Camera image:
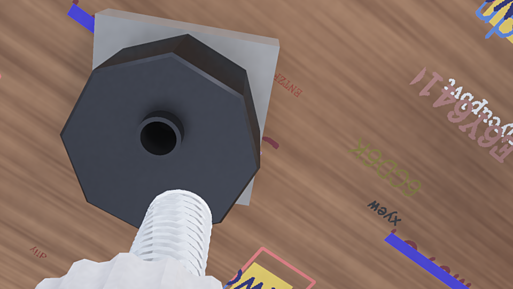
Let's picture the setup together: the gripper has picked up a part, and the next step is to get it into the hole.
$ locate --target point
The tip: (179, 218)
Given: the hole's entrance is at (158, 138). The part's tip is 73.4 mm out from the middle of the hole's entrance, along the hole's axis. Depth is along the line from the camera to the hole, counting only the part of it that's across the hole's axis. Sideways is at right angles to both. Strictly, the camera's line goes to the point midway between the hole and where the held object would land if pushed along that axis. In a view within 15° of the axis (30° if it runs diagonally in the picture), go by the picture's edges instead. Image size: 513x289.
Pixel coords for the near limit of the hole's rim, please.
(164, 123)
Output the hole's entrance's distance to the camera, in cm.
16.2 cm
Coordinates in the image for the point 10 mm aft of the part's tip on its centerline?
(171, 248)
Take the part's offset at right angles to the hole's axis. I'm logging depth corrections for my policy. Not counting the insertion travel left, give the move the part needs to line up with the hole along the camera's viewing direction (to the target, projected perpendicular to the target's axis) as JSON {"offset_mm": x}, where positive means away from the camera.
{"offset_mm": 20.6}
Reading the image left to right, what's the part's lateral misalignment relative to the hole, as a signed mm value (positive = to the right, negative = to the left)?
+11.9 mm
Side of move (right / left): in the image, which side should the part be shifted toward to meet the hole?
Left
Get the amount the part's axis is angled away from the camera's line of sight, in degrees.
29.8
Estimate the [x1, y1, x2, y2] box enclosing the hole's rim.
[140, 121, 176, 155]
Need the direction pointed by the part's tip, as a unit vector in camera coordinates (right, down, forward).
[-0.01, -0.34, 0.94]
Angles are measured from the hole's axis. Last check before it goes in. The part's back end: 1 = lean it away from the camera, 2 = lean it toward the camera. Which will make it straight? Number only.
1
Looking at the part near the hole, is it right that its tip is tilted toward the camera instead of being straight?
No
